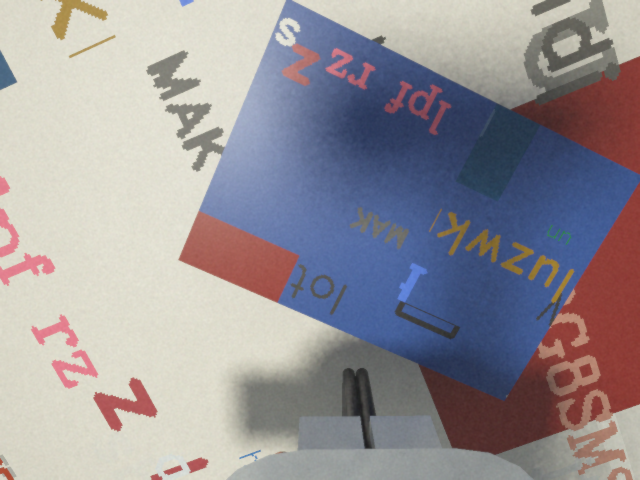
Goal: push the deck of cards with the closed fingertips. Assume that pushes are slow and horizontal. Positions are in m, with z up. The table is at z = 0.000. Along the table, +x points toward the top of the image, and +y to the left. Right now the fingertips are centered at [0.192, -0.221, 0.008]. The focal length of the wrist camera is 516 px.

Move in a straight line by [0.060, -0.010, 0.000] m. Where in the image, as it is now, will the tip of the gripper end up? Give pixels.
[398, 199]

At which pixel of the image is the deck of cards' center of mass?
[400, 211]

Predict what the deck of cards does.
It slides along with almost no turn.

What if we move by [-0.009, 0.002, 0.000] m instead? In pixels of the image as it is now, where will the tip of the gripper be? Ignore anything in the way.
[347, 432]
